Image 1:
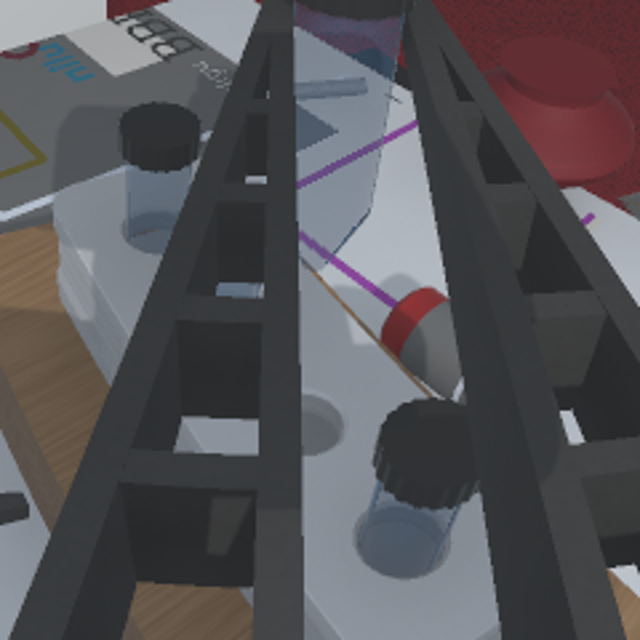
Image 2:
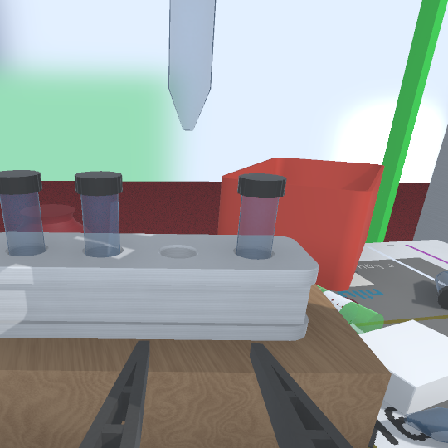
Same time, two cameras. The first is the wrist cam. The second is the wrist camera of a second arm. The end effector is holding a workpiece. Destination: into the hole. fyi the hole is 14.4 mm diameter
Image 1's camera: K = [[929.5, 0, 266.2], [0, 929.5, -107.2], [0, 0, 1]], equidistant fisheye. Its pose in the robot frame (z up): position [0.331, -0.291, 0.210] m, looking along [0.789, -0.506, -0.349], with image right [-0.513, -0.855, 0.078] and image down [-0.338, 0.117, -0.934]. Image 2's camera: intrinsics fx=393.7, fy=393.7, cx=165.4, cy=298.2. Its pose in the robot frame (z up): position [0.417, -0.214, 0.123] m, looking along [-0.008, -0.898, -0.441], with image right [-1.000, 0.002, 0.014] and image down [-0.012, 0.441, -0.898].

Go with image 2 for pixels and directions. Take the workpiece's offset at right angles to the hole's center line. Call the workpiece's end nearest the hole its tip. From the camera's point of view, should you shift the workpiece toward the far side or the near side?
The far side

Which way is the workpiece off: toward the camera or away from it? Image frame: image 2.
Toward the camera, 5 mm.
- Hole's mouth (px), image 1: (303, 421)
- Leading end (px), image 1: (313, 263)
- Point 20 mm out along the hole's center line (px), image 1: (316, 349)
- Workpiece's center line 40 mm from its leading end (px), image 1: (347, 23)
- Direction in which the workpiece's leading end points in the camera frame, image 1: [-0.08, 0.93, 0.35]
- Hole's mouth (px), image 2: (178, 251)
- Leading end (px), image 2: (188, 130)
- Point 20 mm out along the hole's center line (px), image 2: (179, 199)
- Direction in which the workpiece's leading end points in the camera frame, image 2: [-0.01, 0.90, 0.44]
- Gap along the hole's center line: 44 mm
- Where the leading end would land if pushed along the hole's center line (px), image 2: (183, 255)
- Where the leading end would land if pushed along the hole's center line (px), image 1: (285, 438)
